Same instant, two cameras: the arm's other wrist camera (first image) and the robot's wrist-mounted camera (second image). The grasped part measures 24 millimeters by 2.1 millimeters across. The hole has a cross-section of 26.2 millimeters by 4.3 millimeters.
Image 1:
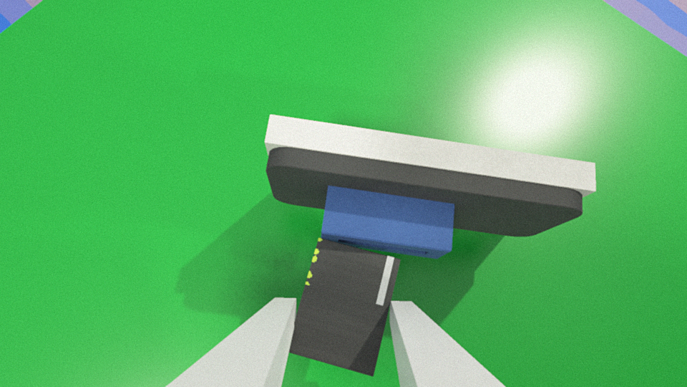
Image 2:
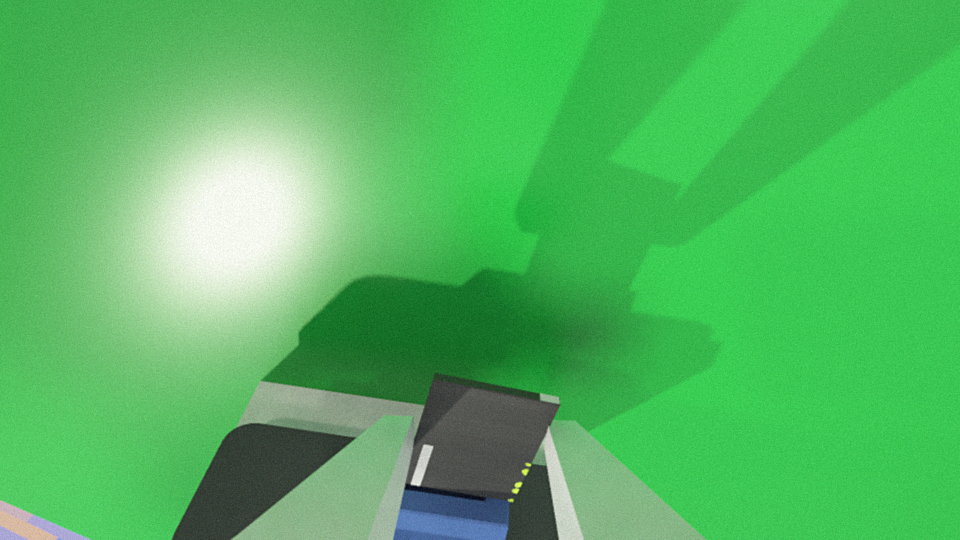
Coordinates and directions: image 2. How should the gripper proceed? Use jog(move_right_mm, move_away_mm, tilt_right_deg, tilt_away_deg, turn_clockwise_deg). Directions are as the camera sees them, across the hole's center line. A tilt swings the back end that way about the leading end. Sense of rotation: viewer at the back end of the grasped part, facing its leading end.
jog(-6.7, 1.2, -8, 1, 4)
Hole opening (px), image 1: [382, 246]
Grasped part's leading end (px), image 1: [359, 248]
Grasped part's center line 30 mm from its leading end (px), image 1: [331, 356]
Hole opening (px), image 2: [426, 484]
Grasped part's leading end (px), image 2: [458, 488]
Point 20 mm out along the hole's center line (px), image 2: [434, 422]
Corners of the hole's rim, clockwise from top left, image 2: [369, 467], [487, 484], [486, 501], [364, 483]
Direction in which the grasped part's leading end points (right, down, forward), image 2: [-0.25, 0.77, 0.58]
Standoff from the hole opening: 1.7 mm
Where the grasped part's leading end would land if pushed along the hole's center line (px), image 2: [457, 493]
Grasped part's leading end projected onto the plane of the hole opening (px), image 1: [360, 242]

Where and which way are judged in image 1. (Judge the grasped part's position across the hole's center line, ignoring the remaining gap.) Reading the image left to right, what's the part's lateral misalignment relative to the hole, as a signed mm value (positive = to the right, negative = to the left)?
-6.6 mm

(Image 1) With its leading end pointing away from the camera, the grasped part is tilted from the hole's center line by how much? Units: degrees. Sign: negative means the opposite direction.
1
